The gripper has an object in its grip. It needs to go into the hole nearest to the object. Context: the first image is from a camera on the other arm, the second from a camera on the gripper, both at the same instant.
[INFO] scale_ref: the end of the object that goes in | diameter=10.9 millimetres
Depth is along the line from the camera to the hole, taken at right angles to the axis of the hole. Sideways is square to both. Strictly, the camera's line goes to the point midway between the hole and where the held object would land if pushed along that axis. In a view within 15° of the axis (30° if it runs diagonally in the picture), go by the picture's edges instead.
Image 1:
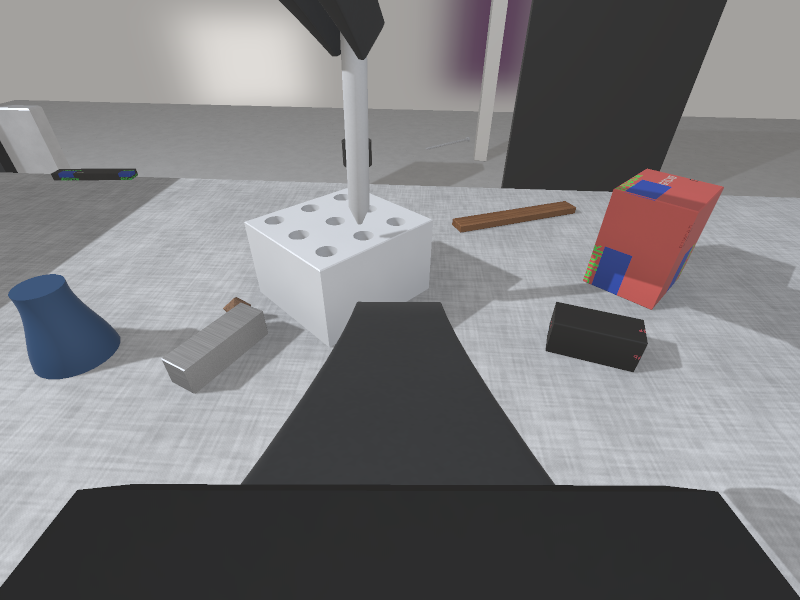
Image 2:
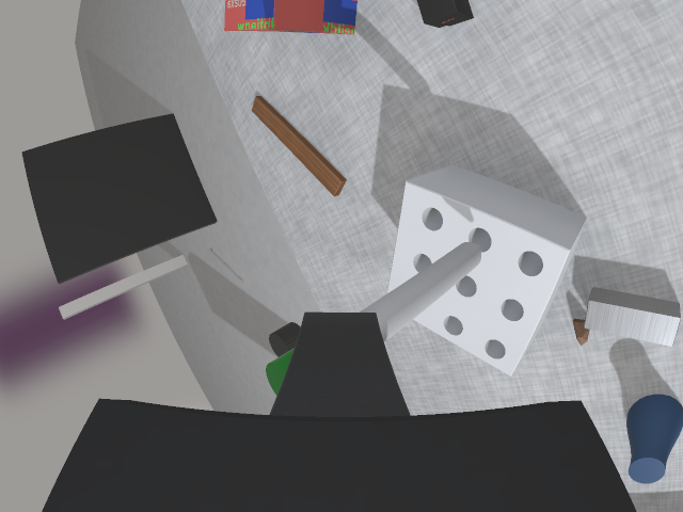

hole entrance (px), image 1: (363, 235)
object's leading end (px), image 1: (359, 223)
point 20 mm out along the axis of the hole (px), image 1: (361, 201)
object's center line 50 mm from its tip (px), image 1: (356, 124)
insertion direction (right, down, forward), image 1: [-0.01, 0.80, 0.60]
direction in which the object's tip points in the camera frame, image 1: [-0.03, 0.79, 0.61]
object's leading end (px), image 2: (478, 247)
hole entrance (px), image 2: (479, 240)
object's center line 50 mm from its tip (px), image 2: (415, 295)
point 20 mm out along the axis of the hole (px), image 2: (460, 255)
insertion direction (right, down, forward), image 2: [0.68, -0.34, 0.65]
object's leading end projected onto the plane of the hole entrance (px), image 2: (486, 241)
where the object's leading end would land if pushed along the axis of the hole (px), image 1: (360, 237)
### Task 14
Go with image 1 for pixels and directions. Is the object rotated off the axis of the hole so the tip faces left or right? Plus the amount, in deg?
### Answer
left, 1°
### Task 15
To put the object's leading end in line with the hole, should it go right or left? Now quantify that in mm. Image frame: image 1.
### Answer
right, 2 mm
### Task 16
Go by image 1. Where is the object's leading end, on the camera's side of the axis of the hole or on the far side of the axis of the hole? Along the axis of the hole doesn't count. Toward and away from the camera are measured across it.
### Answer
camera's side
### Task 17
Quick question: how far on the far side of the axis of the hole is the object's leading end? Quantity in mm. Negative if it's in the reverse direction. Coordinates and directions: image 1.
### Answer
-3
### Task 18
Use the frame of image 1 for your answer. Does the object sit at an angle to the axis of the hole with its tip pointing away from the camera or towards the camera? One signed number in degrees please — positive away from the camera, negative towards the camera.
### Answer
1
